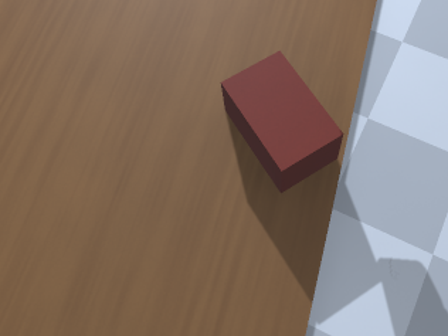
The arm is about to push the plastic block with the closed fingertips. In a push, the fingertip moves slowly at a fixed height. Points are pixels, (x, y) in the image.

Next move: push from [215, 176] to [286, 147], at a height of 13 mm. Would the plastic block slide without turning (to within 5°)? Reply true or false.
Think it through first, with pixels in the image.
In the image, it goes mostly right.
The center of mass is at [280, 121].
The push's line passes below the center of mass.
Pushing right, below the center of mass, turns it counterclockwise.
Answer: false
